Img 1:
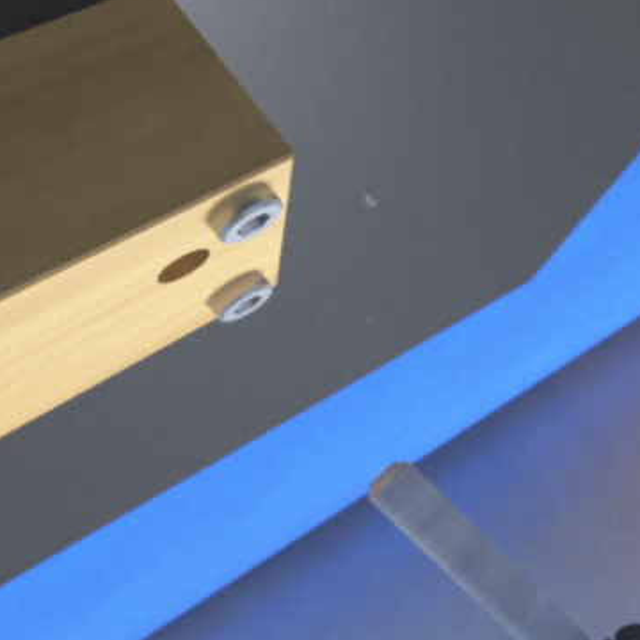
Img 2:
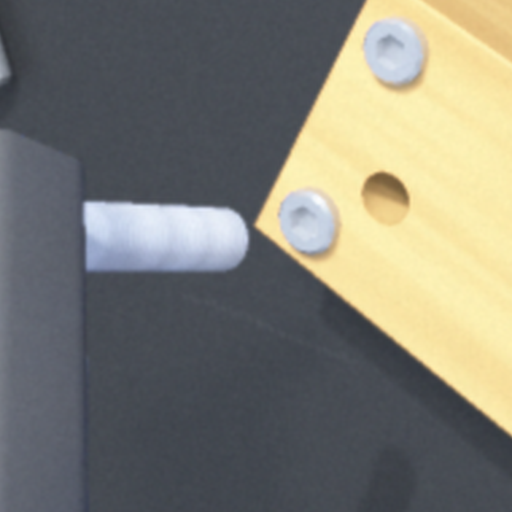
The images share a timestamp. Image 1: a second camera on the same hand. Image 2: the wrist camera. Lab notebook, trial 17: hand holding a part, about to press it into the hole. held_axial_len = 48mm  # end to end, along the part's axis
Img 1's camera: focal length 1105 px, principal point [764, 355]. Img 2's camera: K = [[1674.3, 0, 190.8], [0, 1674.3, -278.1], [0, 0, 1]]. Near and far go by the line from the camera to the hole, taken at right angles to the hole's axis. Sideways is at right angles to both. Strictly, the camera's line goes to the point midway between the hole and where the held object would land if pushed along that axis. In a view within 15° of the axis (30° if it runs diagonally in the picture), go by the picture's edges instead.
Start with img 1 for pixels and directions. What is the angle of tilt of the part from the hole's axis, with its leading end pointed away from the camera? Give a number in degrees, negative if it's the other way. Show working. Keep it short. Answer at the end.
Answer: If it were straight, the part would be seen about 84° from end-on
It's seen about 99° from end-on
Its tail end leans 99 - 84 = 15° away from the camera, so its leading end points towards the camera
Answer: -15

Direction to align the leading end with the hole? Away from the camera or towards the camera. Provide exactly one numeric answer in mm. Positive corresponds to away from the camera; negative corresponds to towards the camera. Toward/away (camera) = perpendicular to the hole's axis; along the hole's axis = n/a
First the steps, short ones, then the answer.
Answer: Img 1: leading end at [383, 474], hole at [184, 266]
Img 2: leading end at [227, 239], hole at [385, 198]
Let g be the gap along the axis, d the offset away from img 1's camera, and s the offset to the right in img 1
s ≈ 2.5 mm
In img 1 it looks 26.8 mm out along the axis: 0.94 g + 0.33 d = 26.8
In img 2 it looks 13.9 mm out along the axis: 0.53 g - 0.65 d + 0.54 s = 13.9
Solving: g = 27.4 mm, d = 3.1 mm
Answer: -3.1

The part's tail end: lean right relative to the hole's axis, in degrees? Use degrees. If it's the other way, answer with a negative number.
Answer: 8

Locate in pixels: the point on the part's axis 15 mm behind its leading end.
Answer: [486, 573]

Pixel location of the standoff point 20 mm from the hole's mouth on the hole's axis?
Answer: [312, 428]

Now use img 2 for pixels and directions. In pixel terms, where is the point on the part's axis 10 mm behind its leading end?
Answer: [160, 237]

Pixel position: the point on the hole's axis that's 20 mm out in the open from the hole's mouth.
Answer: [286, 257]

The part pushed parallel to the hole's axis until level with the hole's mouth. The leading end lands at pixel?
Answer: [371, 162]

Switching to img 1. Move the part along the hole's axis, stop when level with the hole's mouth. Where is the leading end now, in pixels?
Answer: [213, 260]
